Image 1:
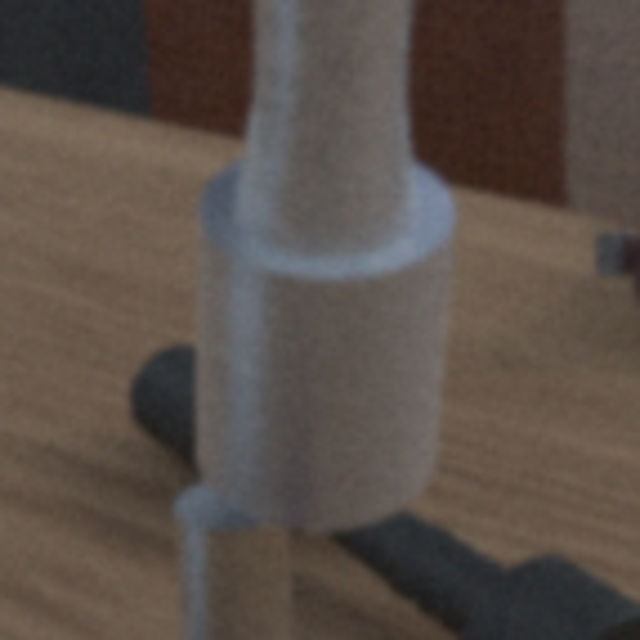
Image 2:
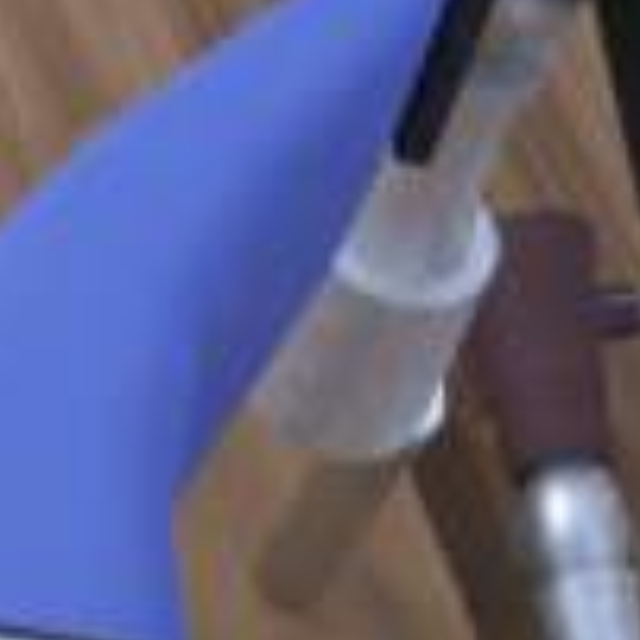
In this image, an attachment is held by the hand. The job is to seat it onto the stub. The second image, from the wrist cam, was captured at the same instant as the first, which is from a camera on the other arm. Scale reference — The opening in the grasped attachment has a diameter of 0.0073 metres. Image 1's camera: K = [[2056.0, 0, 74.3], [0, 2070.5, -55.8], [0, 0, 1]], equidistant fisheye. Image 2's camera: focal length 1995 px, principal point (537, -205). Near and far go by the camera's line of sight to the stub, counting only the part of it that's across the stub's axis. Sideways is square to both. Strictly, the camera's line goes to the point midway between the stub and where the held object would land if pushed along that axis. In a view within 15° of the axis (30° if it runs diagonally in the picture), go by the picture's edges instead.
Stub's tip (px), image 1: (230, 504)
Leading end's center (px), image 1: (316, 457)
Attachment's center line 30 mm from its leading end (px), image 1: (332, 25)
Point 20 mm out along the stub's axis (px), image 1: (215, 196)
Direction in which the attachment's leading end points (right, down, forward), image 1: [0.03, 0.91, 0.41]
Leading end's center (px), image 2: (337, 383)
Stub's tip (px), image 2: (403, 395)
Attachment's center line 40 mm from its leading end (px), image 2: (492, 11)
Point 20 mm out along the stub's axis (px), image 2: (475, 280)
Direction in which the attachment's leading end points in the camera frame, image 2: [-0.32, 0.79, 0.53]
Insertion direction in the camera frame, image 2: [-0.31, 0.63, 0.71]
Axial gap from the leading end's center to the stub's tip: 1.8 mm
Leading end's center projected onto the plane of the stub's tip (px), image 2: (331, 393)
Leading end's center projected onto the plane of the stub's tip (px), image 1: (317, 483)

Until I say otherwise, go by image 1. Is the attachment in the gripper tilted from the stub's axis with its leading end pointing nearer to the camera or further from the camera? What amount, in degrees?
Further, 13.3°

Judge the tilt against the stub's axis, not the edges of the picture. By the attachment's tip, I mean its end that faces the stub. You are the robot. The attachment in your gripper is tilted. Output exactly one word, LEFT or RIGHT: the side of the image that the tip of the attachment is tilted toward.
LEFT

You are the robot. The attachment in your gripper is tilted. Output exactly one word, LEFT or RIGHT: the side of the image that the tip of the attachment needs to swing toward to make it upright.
RIGHT

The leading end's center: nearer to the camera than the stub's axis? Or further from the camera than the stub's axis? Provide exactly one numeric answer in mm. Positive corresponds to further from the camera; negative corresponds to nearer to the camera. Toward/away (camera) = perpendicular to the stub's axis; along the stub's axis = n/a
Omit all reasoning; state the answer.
2.3

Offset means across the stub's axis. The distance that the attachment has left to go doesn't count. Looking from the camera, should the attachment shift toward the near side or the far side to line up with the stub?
Near side
